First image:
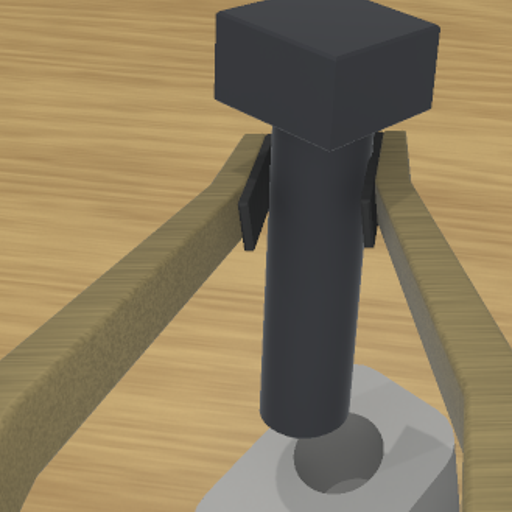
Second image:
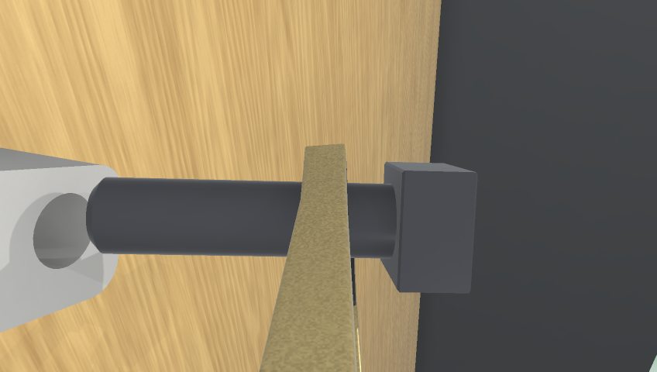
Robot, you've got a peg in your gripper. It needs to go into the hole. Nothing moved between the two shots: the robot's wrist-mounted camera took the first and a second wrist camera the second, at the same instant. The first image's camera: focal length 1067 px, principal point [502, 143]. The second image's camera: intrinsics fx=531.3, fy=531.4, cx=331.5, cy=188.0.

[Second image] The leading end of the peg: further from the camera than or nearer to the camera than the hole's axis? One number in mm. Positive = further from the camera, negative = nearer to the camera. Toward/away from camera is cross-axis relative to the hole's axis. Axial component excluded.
-3.5
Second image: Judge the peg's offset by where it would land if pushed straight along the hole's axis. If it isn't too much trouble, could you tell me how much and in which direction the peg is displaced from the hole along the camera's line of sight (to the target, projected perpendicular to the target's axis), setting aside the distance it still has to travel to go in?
3.5 mm toward the camera
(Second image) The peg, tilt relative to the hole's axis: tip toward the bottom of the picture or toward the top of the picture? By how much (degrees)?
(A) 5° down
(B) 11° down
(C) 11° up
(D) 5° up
B
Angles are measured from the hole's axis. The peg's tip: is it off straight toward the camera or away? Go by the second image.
Toward, by 19°.
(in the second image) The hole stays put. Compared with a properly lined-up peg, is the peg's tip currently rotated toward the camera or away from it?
The tip is rotated 19° toward the camera.
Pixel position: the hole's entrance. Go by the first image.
[338, 452]
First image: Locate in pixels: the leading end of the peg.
[304, 416]
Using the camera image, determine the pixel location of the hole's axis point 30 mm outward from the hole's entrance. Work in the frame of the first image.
[319, 370]
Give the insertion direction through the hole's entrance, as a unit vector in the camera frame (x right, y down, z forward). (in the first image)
[0.01, 0.70, 0.71]
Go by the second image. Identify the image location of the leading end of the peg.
[97, 215]
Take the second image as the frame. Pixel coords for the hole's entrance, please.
[65, 230]
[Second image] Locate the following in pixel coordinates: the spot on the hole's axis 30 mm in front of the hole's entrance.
[172, 254]
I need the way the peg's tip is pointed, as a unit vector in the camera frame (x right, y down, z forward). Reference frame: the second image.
[-1.00, -0.02, -0.05]
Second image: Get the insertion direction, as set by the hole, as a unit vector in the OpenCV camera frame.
[-0.94, -0.15, 0.30]
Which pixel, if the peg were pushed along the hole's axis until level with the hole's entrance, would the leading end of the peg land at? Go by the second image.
[61, 207]
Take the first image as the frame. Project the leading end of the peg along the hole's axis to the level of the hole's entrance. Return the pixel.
[311, 443]
